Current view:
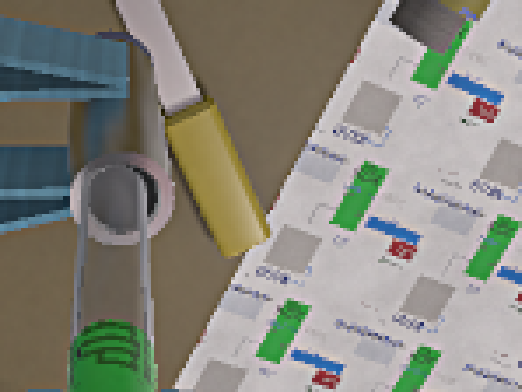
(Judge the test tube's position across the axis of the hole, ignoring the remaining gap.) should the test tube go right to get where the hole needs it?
yes
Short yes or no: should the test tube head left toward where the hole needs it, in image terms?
No
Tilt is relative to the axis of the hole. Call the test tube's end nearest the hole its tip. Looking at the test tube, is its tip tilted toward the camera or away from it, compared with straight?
away
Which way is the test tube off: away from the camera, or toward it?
toward
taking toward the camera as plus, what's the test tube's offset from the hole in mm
+2.8 mm
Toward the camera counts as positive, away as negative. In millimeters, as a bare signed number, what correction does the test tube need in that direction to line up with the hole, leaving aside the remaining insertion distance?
-2.8
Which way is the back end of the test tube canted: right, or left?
It's canted left.
